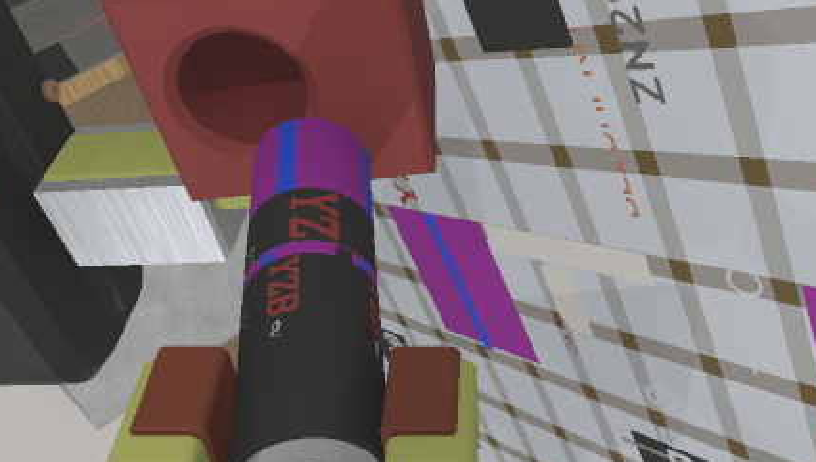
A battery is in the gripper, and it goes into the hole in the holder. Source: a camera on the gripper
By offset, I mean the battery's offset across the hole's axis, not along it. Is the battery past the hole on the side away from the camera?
Yes

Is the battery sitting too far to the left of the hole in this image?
No

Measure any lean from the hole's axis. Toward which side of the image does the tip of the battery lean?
Left

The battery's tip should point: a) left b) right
b

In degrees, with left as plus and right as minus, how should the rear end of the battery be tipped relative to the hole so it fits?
+5°
